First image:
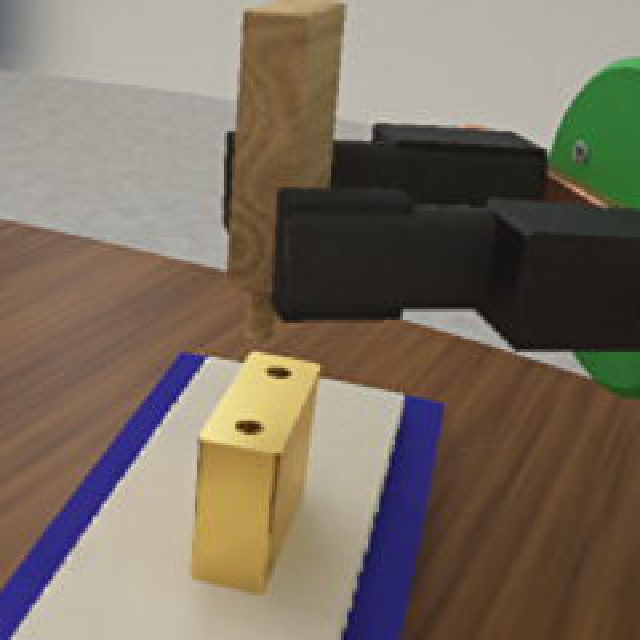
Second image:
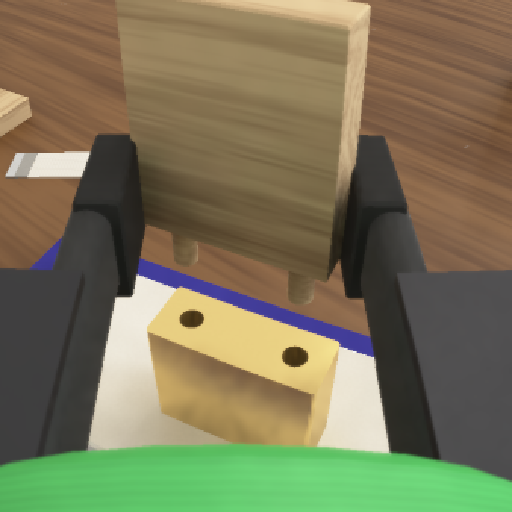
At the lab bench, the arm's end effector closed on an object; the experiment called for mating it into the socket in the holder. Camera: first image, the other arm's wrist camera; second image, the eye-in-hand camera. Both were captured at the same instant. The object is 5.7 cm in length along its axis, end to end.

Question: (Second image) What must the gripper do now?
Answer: It's lined up and straight, so guide it straight in.
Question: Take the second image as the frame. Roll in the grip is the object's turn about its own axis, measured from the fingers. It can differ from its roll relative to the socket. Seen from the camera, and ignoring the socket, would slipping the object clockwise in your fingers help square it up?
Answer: No
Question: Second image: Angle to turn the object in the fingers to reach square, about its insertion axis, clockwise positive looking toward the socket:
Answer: -26°
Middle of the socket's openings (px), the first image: (264, 398)
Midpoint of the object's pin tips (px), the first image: (274, 312)
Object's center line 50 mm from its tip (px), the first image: (296, 44)
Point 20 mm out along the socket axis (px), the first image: (273, 303)
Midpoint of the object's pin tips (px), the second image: (241, 278)
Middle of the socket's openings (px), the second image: (242, 337)
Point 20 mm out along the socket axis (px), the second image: (241, 270)
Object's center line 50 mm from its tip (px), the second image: (238, 37)
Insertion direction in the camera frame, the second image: [0.01, 0.80, 0.60]
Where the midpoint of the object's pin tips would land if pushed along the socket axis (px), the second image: (242, 338)
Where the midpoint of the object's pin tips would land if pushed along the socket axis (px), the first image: (265, 398)
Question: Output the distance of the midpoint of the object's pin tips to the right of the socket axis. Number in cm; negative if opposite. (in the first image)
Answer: 0.02
